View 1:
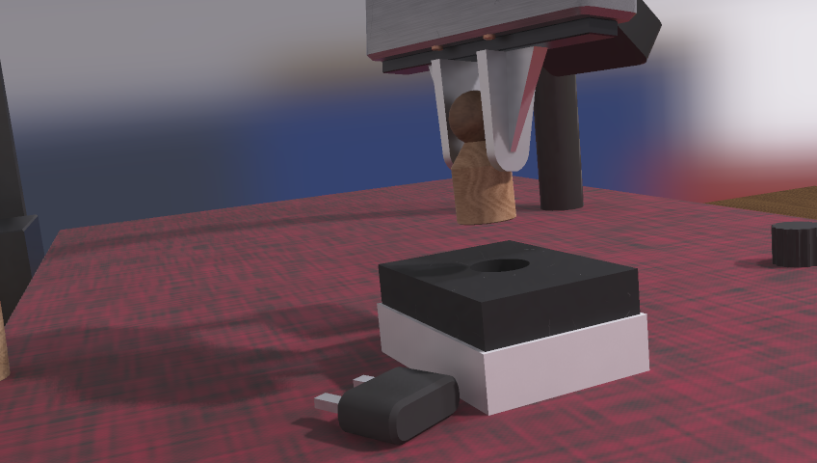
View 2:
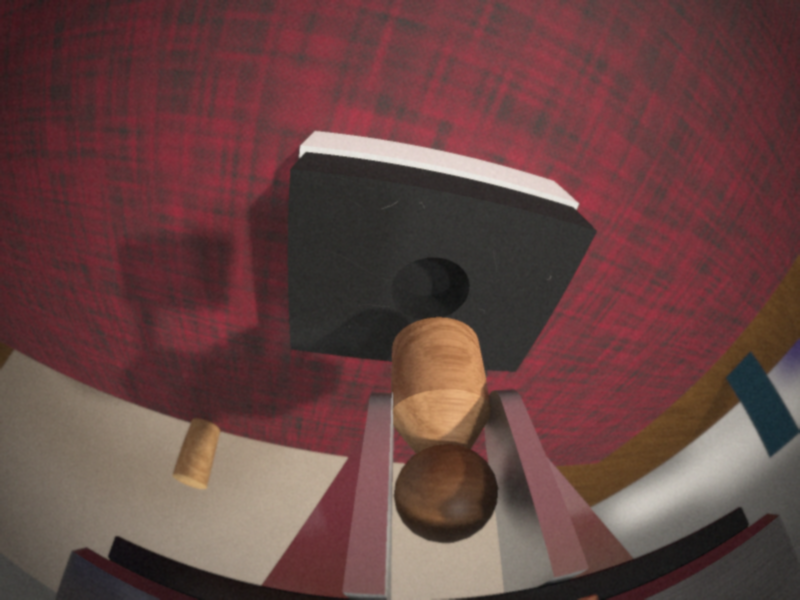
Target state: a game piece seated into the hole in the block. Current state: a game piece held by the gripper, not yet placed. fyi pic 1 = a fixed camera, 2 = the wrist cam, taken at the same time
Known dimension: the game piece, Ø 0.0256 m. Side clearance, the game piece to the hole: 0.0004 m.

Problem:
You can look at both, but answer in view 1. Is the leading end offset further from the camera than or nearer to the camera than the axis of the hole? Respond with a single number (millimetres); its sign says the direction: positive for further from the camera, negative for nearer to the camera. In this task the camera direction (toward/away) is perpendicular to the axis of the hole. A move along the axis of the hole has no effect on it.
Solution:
-3.2
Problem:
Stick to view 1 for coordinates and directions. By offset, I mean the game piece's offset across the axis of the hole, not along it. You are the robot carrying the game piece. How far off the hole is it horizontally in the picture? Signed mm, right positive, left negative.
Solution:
-4.1 mm
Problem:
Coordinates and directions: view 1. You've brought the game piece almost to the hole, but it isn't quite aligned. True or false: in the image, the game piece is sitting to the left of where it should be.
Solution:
True
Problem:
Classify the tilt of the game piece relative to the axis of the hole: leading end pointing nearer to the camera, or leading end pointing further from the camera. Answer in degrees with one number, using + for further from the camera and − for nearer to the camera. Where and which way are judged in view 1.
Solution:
-2
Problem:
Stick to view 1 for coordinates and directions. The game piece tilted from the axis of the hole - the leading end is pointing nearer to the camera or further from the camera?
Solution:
Nearer
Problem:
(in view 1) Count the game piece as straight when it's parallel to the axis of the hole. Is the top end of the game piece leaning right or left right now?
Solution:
Left
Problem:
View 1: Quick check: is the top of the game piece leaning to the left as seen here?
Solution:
Yes.
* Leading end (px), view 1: (486, 220)
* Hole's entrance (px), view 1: (499, 265)
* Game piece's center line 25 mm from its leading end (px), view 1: (480, 162)
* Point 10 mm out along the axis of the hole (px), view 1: (498, 242)
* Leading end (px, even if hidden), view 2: (435, 348)
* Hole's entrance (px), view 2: (430, 290)
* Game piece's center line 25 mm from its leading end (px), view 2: (441, 421)
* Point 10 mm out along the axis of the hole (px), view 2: (434, 310)
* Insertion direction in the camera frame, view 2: [-0.03, -0.64, 0.77]
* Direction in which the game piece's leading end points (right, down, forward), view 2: [0.01, -0.64, 0.77]
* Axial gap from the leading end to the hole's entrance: 20.9 mm
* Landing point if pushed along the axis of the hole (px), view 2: (429, 302)
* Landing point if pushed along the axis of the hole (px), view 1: (490, 267)
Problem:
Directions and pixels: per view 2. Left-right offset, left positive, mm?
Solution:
1.2 mm
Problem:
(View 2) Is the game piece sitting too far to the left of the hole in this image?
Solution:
Yes
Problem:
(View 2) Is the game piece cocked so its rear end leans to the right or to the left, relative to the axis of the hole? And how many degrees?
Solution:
2 degrees left
